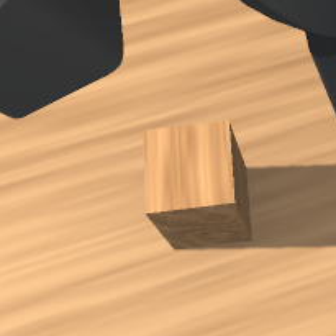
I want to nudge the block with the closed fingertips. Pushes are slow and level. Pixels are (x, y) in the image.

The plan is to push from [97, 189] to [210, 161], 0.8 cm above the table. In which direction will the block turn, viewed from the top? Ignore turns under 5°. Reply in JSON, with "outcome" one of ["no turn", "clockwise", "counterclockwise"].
{"outcome": "clockwise"}
